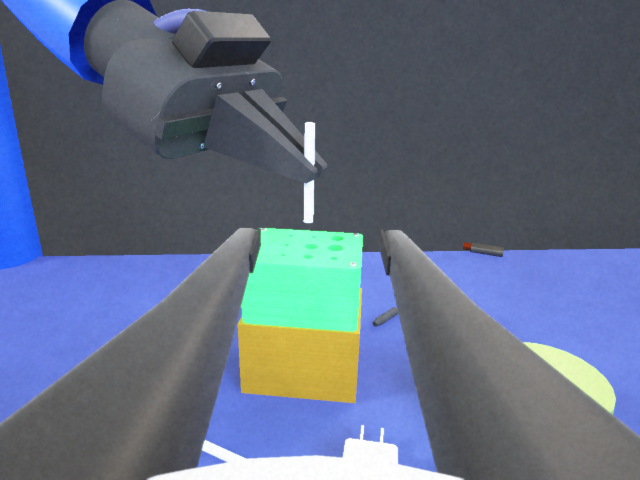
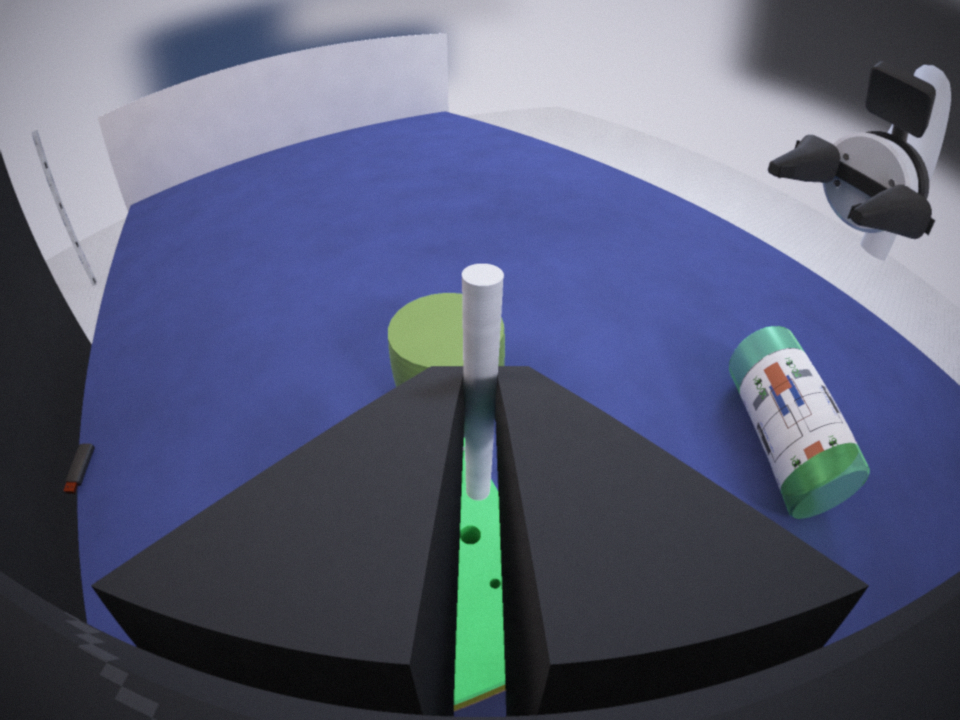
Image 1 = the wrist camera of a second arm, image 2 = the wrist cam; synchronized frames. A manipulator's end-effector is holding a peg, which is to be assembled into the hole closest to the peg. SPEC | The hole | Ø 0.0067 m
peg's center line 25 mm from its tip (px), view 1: (308,184)
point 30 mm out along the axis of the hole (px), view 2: (468,489)

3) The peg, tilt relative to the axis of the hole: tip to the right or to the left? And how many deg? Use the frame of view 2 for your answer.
1° left
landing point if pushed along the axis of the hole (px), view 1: (307,258)
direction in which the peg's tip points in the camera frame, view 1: [-0.02, 0.92, 0.40]
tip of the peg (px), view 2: (477,490)
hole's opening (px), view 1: (308,256)
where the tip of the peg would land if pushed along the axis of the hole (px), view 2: (478,531)

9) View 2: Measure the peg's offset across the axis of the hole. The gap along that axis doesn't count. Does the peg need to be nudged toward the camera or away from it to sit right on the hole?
Toward it

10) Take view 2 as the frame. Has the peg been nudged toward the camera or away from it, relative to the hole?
Away from it
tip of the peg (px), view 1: (308,221)
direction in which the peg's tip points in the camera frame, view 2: [-0.01, 0.73, 0.69]

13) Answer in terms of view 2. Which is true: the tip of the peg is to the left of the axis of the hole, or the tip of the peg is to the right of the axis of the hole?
right
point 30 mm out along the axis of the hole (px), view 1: (308,215)
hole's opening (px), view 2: (470,534)

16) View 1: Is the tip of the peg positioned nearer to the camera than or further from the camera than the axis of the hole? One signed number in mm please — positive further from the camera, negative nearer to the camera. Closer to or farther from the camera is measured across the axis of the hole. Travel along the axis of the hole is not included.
-2.8

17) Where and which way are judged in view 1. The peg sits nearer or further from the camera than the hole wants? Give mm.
Nearer, 2.8 mm.

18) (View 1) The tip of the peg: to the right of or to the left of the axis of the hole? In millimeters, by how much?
0.1 mm left
